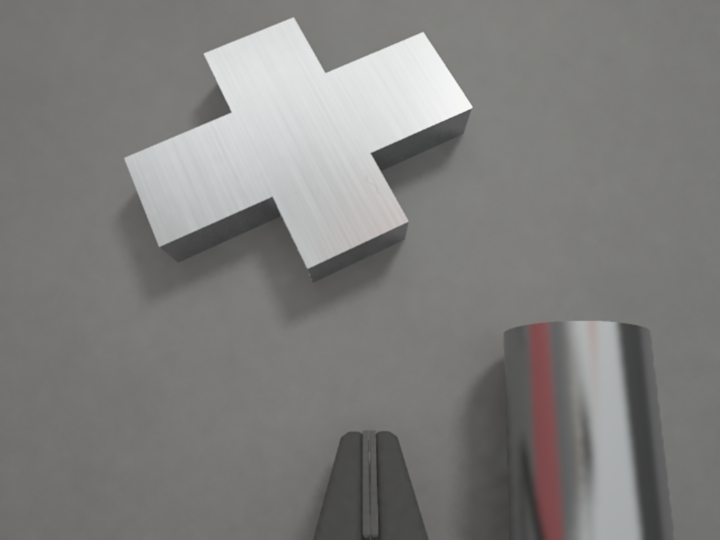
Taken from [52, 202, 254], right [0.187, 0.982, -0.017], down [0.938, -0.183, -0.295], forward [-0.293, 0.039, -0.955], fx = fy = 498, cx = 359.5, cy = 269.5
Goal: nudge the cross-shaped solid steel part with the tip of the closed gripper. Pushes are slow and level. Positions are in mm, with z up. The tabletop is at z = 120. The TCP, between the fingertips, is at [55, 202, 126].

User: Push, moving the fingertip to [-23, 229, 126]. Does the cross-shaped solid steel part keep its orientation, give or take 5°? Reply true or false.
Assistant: false

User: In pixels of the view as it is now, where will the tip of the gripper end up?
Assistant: [410, 141]

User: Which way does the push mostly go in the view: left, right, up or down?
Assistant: up

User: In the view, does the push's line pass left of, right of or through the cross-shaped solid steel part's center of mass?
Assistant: Right of it
